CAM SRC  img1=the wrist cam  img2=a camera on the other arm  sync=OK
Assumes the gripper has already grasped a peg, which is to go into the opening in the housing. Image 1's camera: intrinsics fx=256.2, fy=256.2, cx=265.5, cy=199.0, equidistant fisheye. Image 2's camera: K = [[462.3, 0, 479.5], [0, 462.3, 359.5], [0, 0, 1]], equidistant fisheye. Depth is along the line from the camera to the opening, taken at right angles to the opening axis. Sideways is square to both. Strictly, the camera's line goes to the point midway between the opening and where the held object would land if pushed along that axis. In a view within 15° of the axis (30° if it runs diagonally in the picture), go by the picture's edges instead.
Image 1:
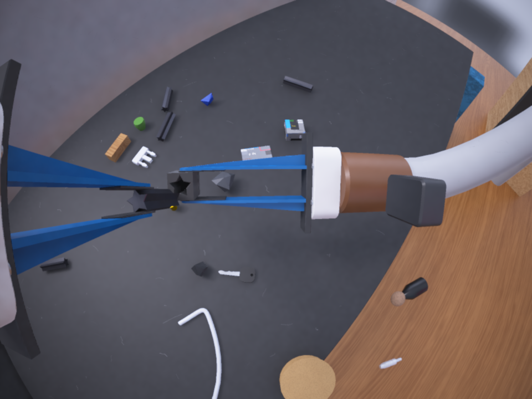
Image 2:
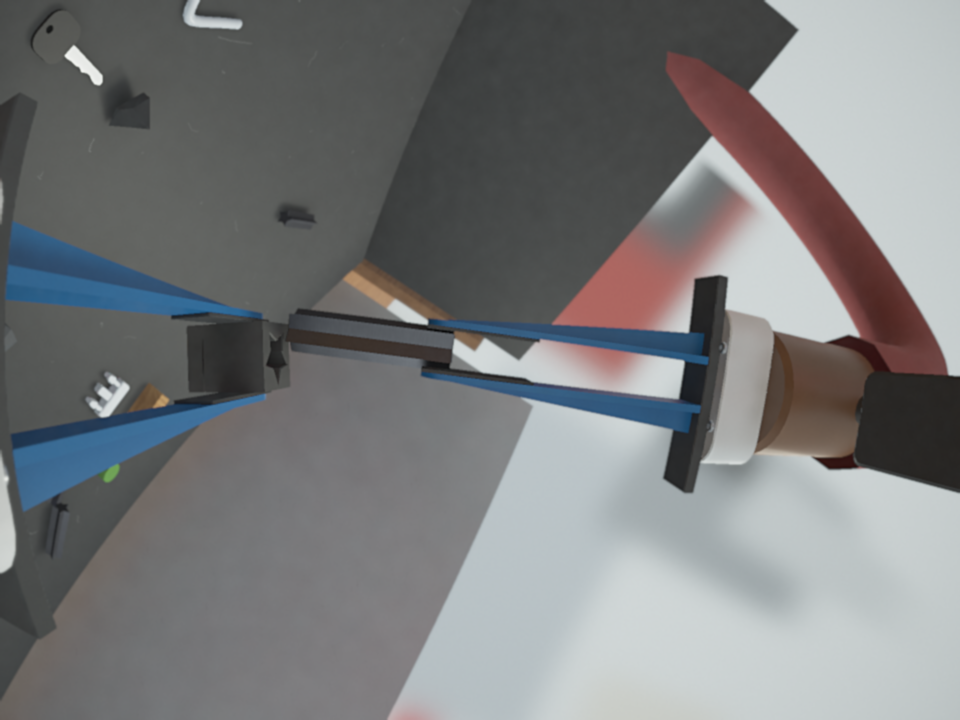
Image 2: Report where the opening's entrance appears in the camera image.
x=277, y=355
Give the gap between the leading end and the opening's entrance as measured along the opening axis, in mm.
3 mm
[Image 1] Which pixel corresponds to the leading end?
x=172, y=198
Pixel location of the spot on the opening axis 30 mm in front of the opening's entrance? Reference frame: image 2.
x=351, y=353
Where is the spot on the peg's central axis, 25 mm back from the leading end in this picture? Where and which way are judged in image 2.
x=352, y=336
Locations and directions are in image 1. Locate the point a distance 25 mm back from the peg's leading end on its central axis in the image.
x=160, y=199
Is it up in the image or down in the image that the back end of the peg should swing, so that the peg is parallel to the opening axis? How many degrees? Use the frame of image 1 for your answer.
down, 11°
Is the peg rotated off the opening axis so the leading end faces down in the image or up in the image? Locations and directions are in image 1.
down
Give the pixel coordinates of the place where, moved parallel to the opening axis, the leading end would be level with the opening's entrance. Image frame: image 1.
x=173, y=198
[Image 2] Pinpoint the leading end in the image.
x=291, y=328
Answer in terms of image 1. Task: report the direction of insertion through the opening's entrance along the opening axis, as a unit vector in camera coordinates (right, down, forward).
[-0.08, -0.18, 0.98]
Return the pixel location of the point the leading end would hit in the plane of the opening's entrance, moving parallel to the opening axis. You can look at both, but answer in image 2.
x=283, y=329
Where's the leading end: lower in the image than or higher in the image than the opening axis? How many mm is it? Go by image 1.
lower, 6 mm
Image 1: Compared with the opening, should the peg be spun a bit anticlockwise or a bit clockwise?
clockwise
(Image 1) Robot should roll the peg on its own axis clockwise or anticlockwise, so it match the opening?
clockwise
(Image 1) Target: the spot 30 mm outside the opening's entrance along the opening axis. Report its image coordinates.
x=171, y=191
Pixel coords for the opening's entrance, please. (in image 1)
x=180, y=186
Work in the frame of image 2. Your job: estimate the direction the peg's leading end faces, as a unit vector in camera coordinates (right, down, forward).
[-0.98, -0.13, -0.12]
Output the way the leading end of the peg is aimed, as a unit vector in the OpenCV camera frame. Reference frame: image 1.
[0.02, -0.03, 1.00]
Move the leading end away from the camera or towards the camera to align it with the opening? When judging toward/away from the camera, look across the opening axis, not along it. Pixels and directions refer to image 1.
towards
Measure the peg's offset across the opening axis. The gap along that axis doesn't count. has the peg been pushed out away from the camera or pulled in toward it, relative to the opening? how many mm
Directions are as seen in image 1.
pushed out away from the camera, 11 mm
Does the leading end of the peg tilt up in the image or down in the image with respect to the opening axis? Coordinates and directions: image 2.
up
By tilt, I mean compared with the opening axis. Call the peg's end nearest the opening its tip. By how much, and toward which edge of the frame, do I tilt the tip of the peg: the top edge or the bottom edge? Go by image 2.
9° toward the bottom edge
